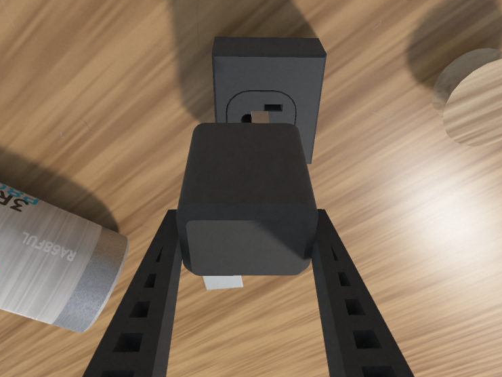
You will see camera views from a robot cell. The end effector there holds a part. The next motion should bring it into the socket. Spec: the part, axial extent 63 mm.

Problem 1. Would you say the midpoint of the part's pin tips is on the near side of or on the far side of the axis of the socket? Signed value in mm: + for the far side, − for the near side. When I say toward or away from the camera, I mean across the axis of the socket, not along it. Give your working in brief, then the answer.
Tip at (246, 126), socket at (261, 120)
Gap along the axis ≈ 20.9 mm
Pushed straight in, it lands at (245, 102)
Its miss has a component of 18.5 px to the near side
Scale that way ≈ 2.04 px/mm
Offset = 18.5 / 2.04 = 9.1 mm
Answer: -9.1
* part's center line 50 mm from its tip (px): (246, 216)
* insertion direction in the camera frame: [-0.03, -0.62, 0.78]
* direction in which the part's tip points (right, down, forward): [-0.02, -0.63, 0.78]
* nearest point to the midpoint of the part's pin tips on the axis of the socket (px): (263, 145)
